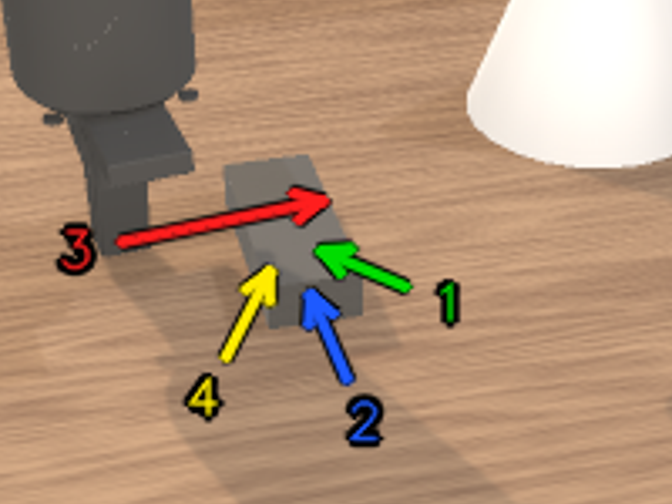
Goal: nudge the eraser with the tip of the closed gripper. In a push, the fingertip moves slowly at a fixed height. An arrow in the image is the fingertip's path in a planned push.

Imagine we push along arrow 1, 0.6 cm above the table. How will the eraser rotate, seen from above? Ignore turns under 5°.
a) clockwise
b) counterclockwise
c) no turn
a
